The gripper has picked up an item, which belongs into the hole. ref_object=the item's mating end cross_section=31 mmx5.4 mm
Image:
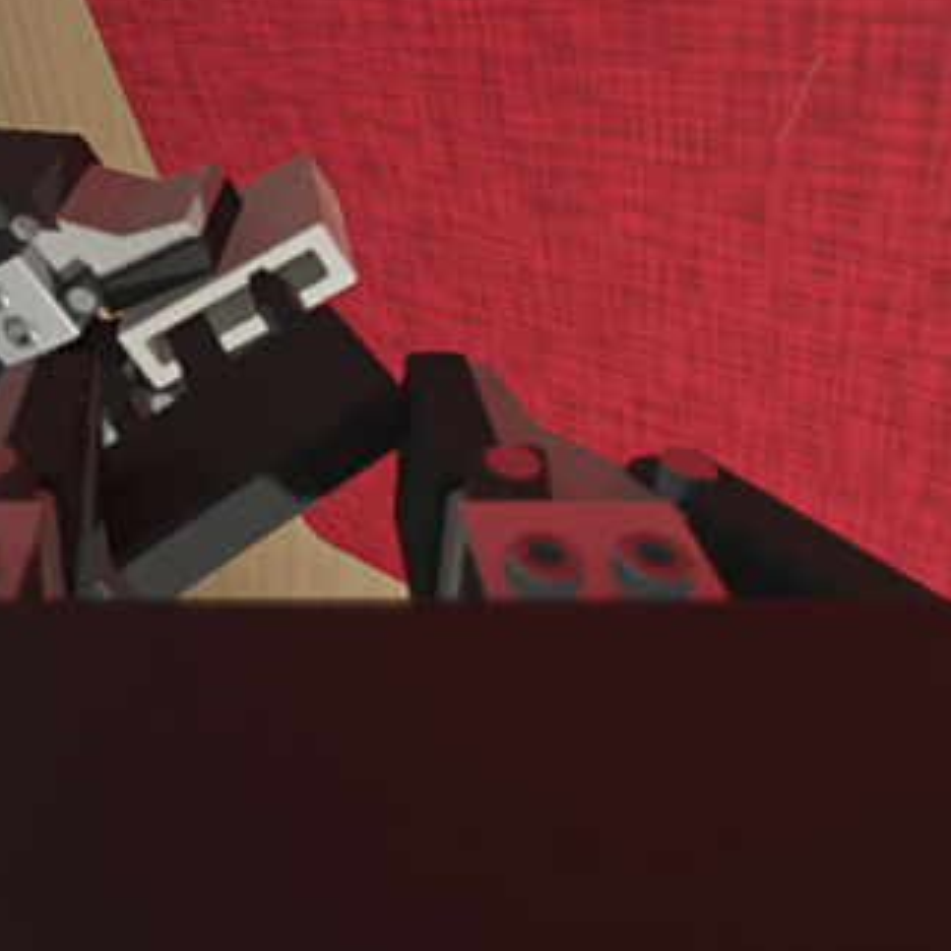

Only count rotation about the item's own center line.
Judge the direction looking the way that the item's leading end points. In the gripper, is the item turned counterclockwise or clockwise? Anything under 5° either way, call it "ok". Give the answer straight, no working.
Counterclockwise
